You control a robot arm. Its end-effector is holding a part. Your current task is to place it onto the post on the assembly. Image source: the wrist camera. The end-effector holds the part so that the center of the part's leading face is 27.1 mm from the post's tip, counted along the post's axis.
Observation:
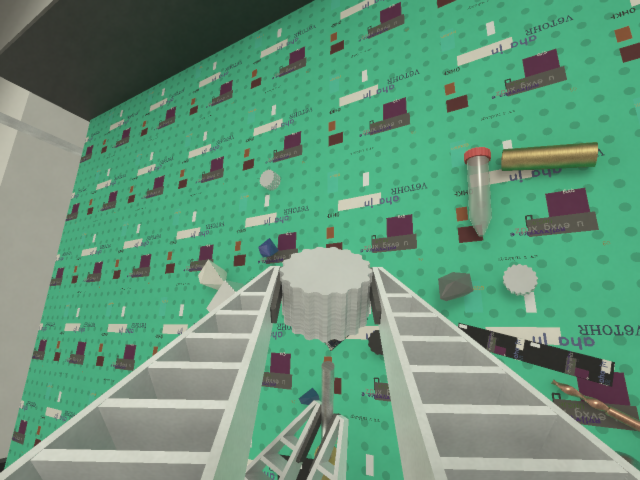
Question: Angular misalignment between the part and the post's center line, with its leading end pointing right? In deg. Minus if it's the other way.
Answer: 0
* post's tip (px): (327,366)
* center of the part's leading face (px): (325,311)
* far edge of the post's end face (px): (328,361)
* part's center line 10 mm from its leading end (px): (325,288)
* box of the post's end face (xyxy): [321, 361, 334, 371]
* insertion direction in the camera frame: [0.00, 0.90, 0.44]
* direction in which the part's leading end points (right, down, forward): [0.00, 0.90, 0.44]
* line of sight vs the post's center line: 43°
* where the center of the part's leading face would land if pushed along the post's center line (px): (325,366)
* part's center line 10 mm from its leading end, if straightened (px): (325,288)
